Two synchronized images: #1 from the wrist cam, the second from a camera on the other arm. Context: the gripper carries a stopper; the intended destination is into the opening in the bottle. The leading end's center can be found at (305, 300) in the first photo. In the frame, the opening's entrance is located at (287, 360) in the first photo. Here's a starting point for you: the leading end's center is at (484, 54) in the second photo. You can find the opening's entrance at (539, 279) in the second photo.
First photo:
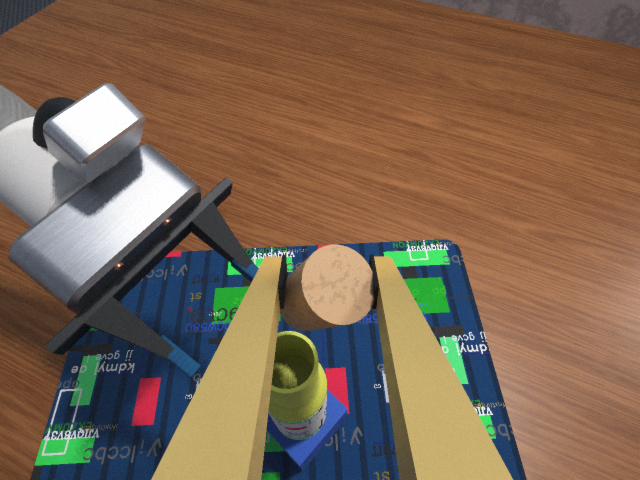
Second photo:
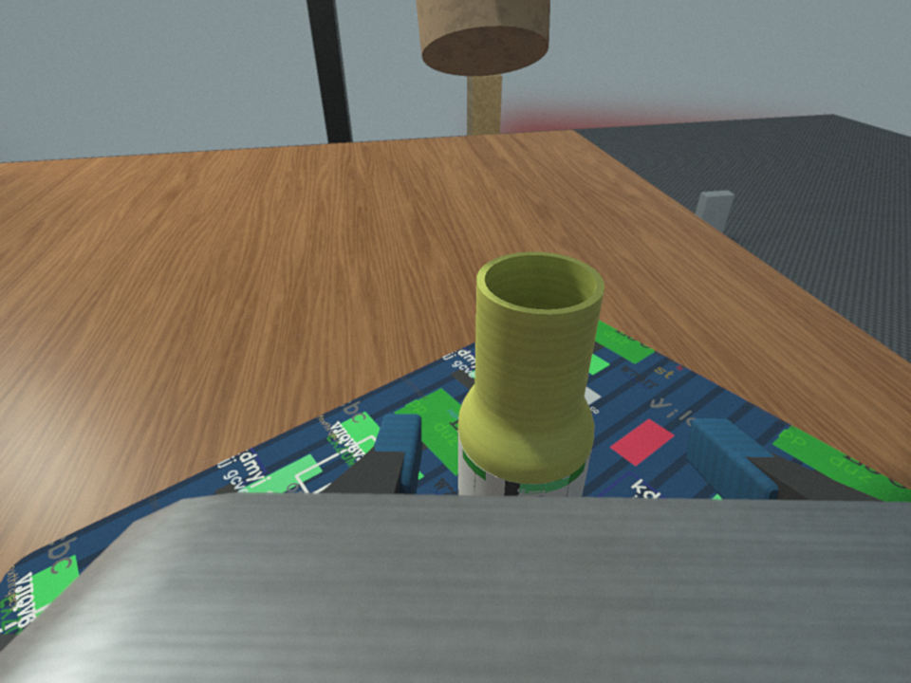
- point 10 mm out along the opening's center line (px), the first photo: (285, 354)
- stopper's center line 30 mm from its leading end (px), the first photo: (334, 286)
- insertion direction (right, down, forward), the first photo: [0.01, 0.55, 0.84]
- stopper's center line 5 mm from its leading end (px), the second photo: (483, 27)
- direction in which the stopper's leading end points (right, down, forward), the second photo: [0.05, 0.98, 0.17]
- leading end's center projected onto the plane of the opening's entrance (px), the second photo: (480, 275)
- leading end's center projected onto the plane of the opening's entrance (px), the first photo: (308, 340)
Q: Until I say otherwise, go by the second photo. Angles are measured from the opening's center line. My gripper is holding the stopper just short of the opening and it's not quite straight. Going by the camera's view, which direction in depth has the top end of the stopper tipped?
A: Away from the camera
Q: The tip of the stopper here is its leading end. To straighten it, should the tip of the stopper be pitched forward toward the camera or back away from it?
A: The tip should be pitched back away from the camera.
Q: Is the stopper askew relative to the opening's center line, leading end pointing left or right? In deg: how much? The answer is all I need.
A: right, 5°
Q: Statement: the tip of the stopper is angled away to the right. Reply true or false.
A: true
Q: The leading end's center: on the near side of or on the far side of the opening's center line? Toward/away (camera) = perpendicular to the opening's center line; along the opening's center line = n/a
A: far side
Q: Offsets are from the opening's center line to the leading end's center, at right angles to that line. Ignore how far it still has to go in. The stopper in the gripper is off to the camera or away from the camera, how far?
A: Away from the camera, 1.1 mm.
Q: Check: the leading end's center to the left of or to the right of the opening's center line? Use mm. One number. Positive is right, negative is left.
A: -15.4
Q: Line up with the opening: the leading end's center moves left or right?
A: right
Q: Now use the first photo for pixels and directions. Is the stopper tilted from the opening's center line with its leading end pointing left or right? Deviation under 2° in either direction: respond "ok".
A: left
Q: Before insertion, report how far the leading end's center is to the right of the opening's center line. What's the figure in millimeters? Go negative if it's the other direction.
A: 12.8
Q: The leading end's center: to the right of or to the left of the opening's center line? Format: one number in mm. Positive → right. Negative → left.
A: 12.8
